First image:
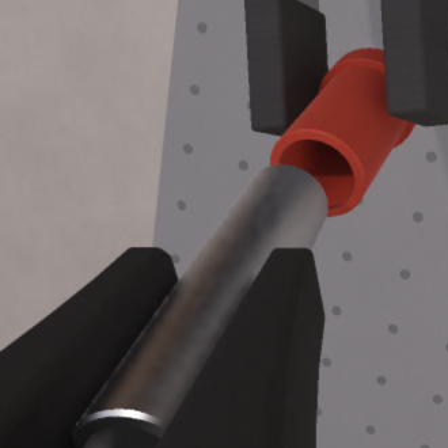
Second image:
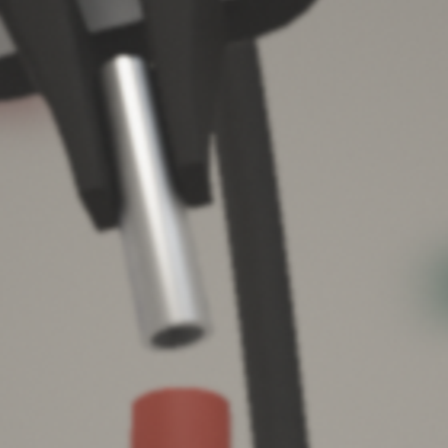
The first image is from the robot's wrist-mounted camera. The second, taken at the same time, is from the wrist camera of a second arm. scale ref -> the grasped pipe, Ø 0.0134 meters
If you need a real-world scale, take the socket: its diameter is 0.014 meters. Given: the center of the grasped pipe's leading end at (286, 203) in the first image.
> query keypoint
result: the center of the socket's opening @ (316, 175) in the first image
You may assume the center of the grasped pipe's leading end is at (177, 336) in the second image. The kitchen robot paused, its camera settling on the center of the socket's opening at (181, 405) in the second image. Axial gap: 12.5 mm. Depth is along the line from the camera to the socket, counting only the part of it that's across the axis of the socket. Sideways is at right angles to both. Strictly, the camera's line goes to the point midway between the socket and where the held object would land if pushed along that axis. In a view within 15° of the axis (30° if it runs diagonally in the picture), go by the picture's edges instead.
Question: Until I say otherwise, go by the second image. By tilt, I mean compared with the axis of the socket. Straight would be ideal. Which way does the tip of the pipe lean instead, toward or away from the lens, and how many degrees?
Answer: Away from the lens, 4°
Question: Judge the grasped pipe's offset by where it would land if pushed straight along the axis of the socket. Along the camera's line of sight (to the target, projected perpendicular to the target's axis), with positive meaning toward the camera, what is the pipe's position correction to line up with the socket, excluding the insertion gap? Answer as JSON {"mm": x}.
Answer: {"mm": -2.0}
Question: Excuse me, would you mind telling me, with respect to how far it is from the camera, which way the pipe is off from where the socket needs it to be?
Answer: Too near the camera
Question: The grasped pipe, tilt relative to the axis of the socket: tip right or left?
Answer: Right
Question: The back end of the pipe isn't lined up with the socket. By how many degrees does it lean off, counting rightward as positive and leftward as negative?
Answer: -10°
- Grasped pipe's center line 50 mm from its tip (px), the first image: (160, 420)
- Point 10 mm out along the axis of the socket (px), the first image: (294, 205)
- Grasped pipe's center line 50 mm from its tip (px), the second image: (130, 108)
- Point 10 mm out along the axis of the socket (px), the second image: (180, 354)
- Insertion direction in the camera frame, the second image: [0.05, 0.93, -0.36]
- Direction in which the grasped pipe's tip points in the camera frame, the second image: [0.21, 0.94, -0.28]
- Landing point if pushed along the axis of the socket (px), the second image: (178, 401)
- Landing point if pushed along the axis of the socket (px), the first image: (315, 164)
